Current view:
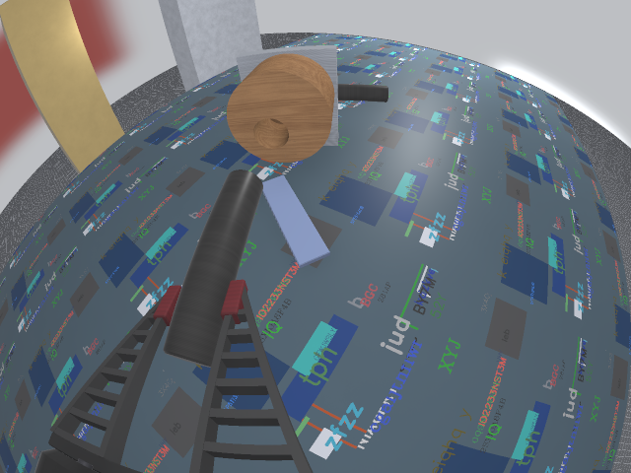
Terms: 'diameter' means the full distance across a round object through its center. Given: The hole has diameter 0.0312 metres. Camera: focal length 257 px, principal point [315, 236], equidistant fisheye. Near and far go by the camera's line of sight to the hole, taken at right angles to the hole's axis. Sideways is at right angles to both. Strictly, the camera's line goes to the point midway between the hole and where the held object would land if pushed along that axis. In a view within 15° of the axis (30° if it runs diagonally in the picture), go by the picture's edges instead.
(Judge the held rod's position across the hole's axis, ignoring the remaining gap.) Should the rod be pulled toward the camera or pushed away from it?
pushed
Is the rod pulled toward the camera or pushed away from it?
pulled
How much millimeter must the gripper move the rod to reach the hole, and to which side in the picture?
3.5 mm to the right
